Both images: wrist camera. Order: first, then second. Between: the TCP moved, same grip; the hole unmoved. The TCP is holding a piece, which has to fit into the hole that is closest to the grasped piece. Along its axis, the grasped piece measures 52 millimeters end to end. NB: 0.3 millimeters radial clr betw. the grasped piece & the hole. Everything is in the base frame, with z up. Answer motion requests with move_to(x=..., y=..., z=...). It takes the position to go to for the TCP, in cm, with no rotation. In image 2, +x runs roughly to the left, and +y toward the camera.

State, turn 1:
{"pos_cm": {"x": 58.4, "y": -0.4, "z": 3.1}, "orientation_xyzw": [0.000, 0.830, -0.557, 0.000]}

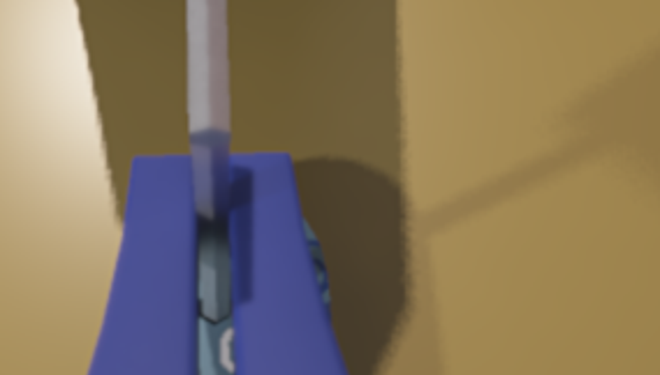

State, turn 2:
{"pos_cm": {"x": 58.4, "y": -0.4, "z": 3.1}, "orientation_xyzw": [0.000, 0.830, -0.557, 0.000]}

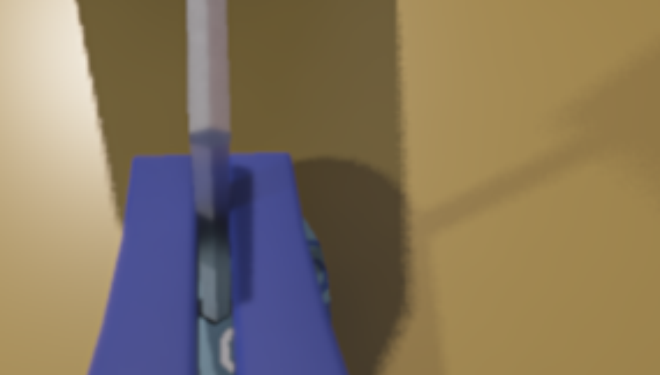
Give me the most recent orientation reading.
[0.000, 0.830, -0.557, 0.000]
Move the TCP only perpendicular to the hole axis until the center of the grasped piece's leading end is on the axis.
move_to(x=58.4, y=-0.4, z=3.1)
